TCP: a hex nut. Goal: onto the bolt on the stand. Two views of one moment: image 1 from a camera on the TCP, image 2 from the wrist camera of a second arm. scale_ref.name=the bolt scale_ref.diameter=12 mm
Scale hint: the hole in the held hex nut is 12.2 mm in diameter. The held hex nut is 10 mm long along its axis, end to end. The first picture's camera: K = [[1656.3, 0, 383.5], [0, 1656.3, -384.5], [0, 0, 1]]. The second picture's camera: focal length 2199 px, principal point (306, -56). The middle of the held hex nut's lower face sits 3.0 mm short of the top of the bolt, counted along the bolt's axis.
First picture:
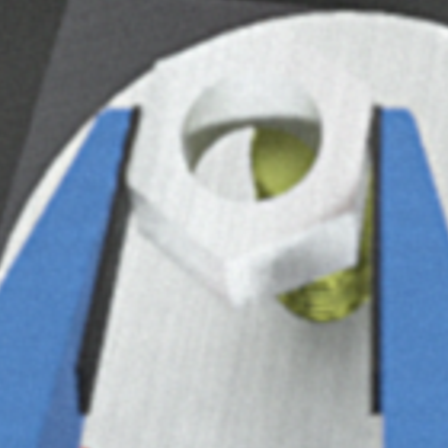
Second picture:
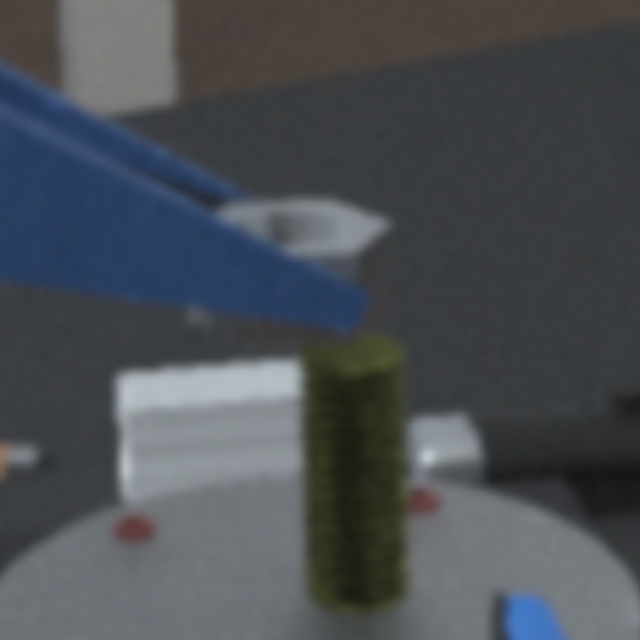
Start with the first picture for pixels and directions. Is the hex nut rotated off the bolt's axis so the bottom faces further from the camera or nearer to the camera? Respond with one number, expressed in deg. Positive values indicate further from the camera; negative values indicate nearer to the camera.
-1.6

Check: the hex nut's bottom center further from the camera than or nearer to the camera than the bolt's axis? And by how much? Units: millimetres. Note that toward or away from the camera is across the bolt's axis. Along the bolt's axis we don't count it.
4.6 mm nearer

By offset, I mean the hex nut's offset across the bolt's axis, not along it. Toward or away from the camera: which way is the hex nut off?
Toward the camera
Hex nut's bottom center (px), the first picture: (258, 190)
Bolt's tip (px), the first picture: (311, 147)
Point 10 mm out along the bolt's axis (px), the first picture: (305, 96)
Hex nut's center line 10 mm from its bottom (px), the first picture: (252, 135)
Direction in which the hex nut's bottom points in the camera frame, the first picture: [0.00, 0.71, 0.71]
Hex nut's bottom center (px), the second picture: (290, 316)
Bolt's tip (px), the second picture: (350, 349)
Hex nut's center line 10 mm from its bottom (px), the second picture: (290, 228)
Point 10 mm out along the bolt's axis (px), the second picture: (347, 260)
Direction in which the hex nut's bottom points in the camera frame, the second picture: [0.00, 0.99, 0.17]
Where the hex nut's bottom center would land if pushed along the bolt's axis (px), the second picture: (291, 342)
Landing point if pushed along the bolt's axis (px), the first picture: (260, 204)
